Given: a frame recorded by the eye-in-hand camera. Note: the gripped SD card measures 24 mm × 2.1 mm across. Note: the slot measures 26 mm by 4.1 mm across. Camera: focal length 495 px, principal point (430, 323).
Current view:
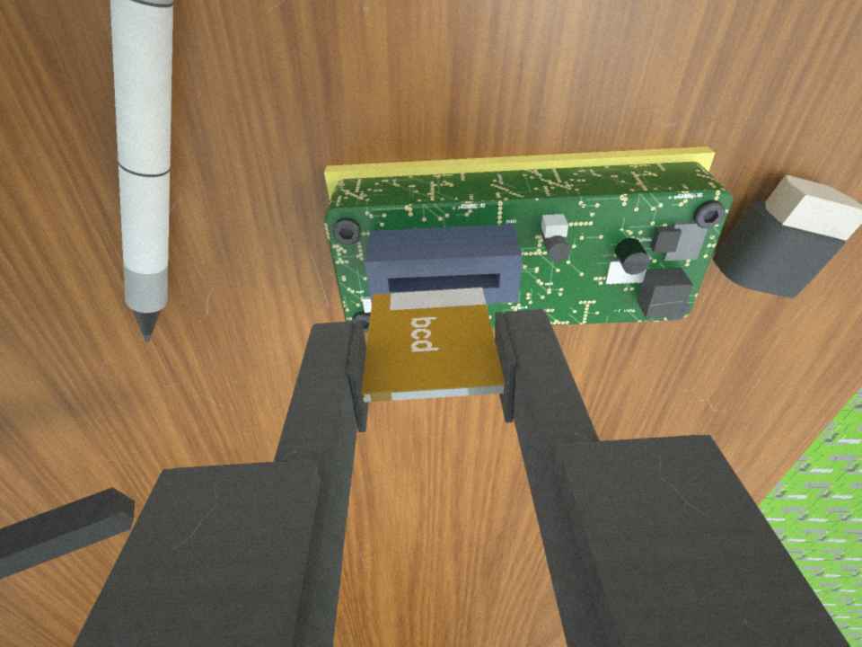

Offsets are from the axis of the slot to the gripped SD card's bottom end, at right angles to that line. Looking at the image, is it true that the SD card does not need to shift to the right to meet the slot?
No
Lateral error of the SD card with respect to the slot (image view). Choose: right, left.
Left
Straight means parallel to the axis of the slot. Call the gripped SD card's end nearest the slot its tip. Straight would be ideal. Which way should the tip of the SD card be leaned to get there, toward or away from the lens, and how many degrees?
Toward the lens, 6°
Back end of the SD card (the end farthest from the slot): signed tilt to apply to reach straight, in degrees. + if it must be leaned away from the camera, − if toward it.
6°
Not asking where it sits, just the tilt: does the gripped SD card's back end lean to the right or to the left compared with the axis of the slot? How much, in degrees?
right, 2°
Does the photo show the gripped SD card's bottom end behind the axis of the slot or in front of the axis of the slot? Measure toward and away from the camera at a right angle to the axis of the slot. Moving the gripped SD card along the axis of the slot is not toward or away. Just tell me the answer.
in front
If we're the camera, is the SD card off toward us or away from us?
toward us
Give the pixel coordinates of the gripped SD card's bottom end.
(427, 294)
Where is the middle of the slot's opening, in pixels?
(443, 283)
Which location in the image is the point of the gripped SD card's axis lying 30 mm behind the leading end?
(433, 386)
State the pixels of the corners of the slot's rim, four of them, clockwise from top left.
(387, 278), (500, 273), (499, 287), (389, 292)
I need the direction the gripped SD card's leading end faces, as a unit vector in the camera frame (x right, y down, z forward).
[-0.04, -0.57, 0.82]
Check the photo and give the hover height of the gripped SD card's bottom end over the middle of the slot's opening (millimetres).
6.7 mm
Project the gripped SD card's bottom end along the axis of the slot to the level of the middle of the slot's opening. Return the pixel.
(427, 276)
